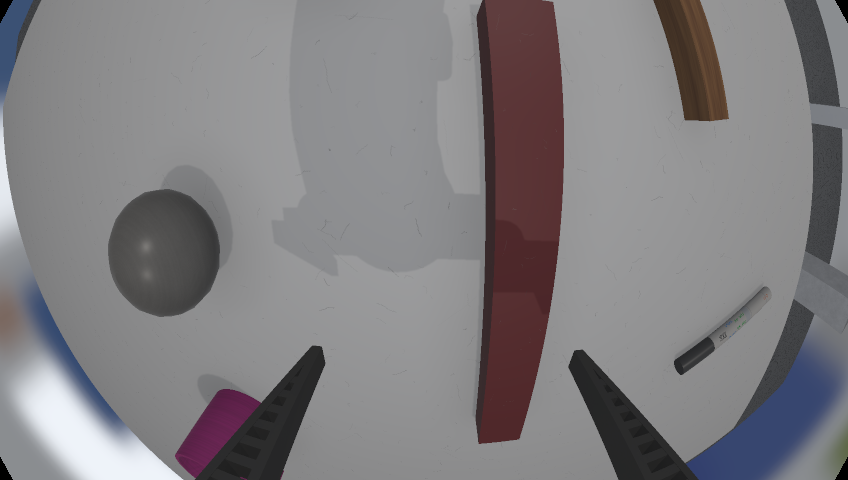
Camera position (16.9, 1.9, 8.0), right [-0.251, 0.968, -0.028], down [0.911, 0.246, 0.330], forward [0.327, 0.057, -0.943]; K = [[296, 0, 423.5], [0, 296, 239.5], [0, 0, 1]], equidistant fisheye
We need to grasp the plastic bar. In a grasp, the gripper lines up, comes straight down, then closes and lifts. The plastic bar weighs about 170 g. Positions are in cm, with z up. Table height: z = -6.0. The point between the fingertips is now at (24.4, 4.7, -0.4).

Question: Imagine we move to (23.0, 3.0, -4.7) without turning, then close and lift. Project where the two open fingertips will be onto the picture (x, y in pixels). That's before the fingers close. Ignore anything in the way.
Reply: (320, 268) and (522, 276)

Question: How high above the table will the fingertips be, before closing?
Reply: 1.3 cm

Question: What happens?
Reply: A finger hits the plastic bar on the way in.

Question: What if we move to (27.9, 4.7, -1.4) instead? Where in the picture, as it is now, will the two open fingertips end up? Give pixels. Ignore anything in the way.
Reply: (326, 391) and (529, 398)

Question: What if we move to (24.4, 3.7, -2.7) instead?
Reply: (318, 317) and (535, 324)

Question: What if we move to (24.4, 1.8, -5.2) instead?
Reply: (301, 282) and (490, 290)

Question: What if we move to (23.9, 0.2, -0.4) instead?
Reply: (227, 310) and (474, 332)

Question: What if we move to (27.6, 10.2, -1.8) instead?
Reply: (436, 405) and (609, 391)

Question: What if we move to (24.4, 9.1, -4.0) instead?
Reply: (433, 329) and (608, 324)

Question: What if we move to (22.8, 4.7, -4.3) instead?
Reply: (351, 277) and (556, 282)
